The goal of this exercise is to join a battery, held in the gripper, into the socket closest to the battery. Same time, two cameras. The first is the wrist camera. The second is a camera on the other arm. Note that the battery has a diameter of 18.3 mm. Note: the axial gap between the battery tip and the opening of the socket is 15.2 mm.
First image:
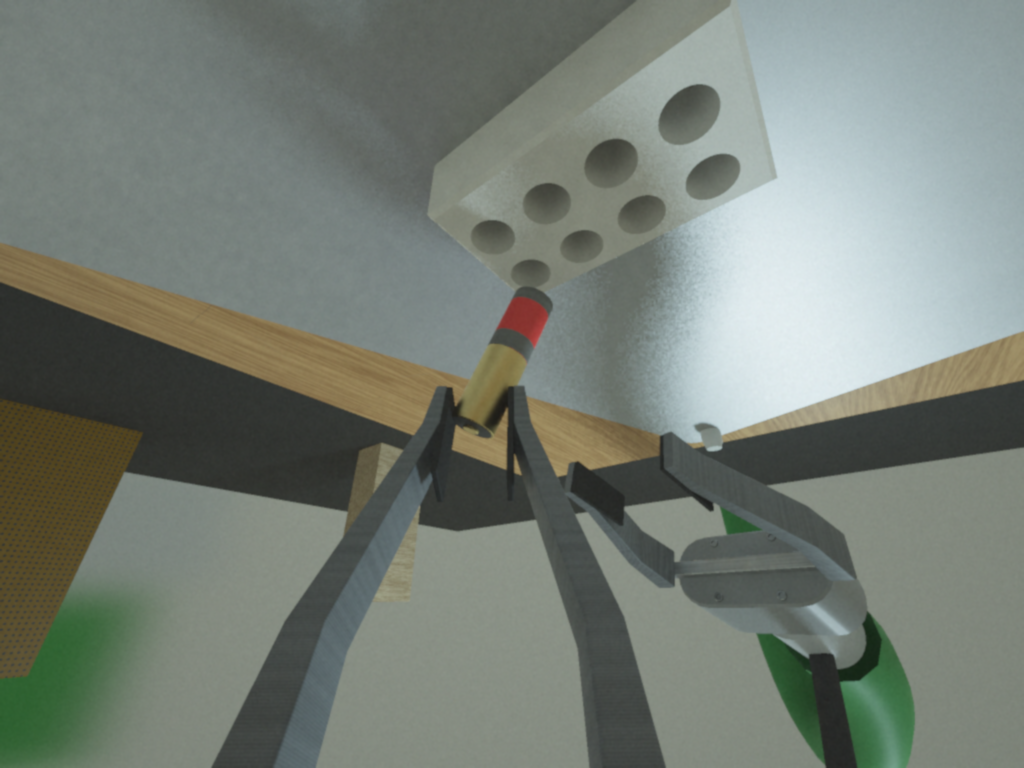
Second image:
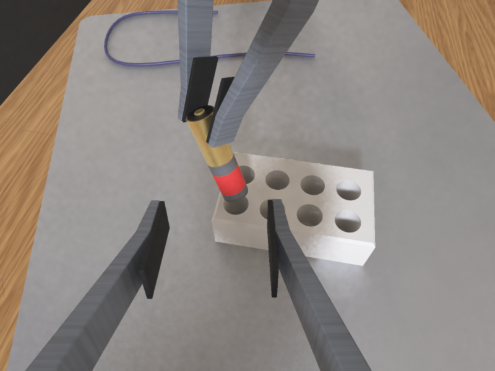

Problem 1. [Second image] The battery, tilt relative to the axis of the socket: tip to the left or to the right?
right

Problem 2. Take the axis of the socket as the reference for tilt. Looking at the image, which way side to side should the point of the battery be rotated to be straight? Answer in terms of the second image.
Left

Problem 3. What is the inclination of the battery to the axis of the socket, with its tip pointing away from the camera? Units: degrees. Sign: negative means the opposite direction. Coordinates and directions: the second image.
-17
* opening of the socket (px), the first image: (530, 274)
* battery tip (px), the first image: (534, 300)
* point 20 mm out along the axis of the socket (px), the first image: (531, 308)
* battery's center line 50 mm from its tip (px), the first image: (487, 394)
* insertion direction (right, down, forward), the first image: [-0.01, -0.87, 0.50]
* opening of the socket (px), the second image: (235, 203)
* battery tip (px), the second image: (235, 193)
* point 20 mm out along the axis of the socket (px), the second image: (234, 188)
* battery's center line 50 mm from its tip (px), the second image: (209, 134)
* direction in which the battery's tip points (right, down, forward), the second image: [0.30, 0.74, 0.61]
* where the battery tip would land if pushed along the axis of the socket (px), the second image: (236, 205)
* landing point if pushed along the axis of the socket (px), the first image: (533, 274)
